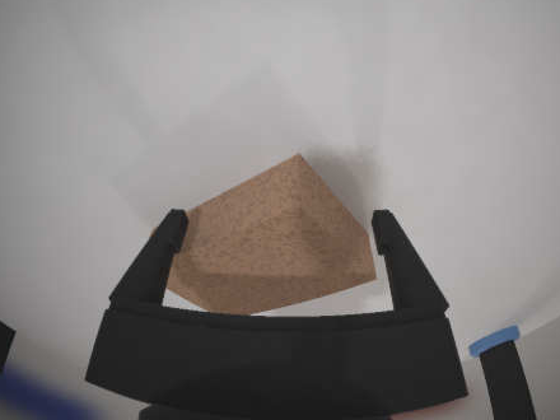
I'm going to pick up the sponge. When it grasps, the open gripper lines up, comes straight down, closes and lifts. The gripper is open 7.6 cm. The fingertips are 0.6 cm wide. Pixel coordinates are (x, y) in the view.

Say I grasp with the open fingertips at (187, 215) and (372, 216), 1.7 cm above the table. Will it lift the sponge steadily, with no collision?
No.
